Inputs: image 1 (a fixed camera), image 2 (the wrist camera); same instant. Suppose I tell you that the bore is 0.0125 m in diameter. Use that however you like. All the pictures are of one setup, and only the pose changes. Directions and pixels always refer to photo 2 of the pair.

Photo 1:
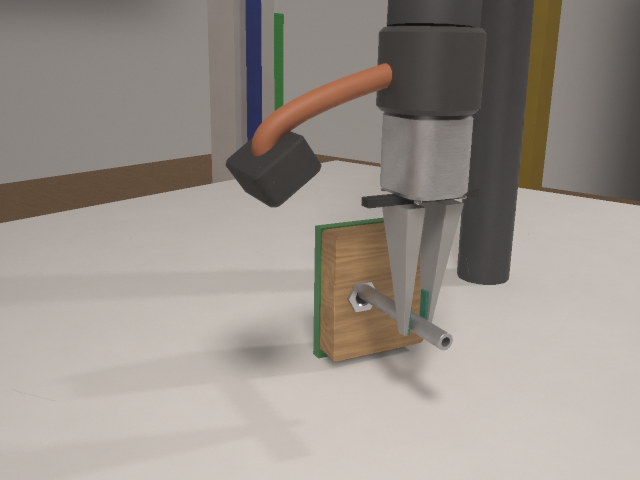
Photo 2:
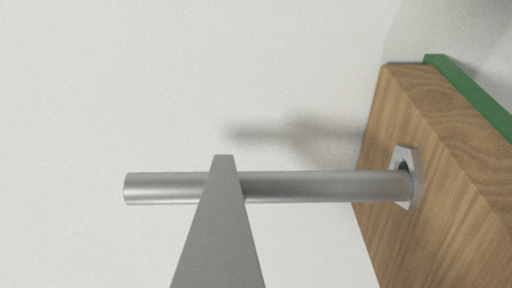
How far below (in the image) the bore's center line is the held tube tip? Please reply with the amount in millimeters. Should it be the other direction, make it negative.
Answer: 3.4
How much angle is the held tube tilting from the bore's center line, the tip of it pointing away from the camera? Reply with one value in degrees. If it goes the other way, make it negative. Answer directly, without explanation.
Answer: 0
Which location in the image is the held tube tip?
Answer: (404, 185)
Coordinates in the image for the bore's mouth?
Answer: (401, 176)

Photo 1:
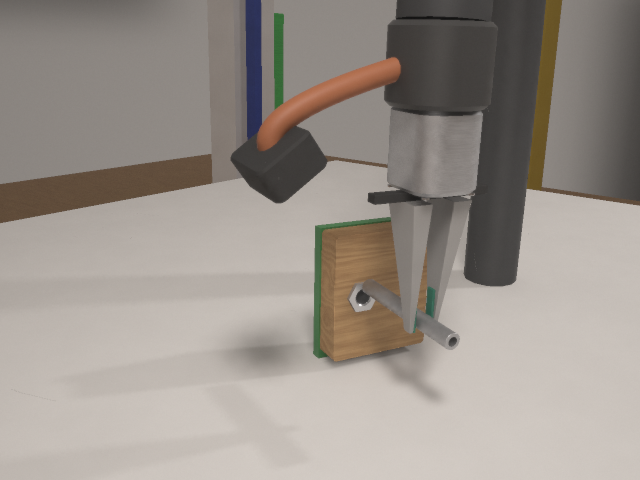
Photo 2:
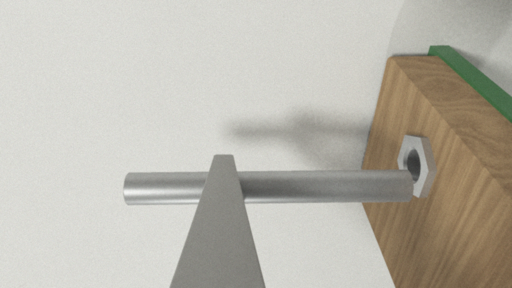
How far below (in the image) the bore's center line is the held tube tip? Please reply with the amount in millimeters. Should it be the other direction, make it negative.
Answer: 7.6
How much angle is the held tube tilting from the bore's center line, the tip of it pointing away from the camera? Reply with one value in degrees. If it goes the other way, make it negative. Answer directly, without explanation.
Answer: -2
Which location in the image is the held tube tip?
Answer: (406, 185)
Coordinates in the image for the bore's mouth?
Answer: (411, 165)

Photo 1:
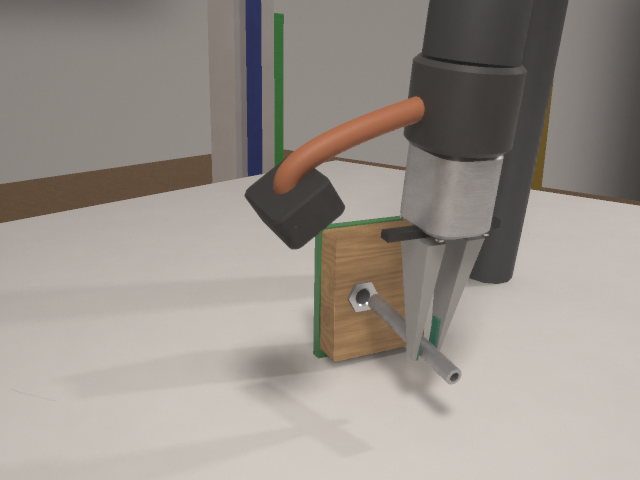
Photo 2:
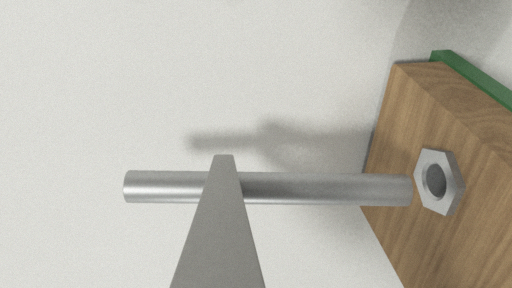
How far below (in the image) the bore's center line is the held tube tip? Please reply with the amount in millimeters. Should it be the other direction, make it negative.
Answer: 2.2
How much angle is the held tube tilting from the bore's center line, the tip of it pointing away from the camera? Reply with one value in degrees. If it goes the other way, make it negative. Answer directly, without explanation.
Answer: -6
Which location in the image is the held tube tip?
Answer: (406, 190)
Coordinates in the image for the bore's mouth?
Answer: (433, 180)

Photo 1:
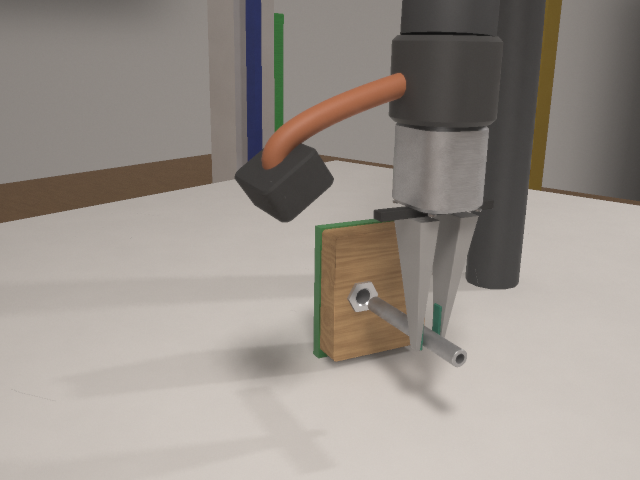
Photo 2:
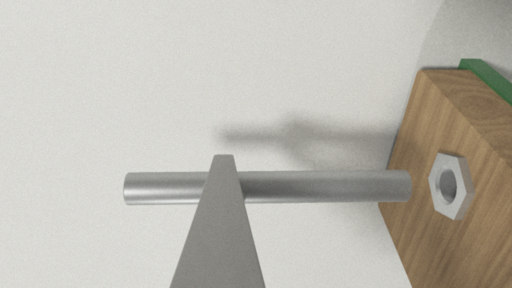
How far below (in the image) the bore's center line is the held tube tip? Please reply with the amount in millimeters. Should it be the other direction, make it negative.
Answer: 0.0
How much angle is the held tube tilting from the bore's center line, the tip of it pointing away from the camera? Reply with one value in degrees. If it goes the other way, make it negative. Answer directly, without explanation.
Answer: 0
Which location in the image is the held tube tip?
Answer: (404, 185)
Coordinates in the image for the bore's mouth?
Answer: (445, 185)

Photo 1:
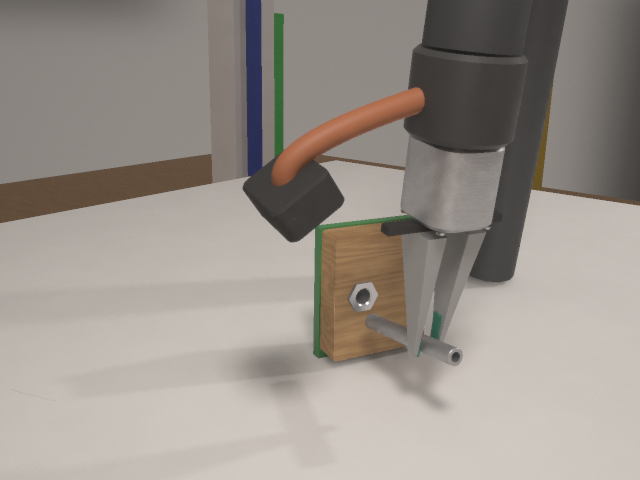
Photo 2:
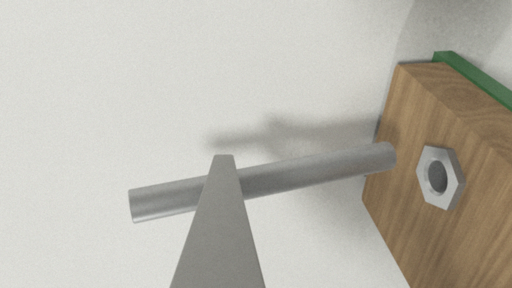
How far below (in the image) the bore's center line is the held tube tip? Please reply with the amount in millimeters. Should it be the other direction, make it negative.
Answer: -10.1
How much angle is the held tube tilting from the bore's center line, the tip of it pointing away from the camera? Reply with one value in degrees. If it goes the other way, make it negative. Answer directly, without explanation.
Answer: 6
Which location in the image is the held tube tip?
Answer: (387, 155)
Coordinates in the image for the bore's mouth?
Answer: (435, 176)
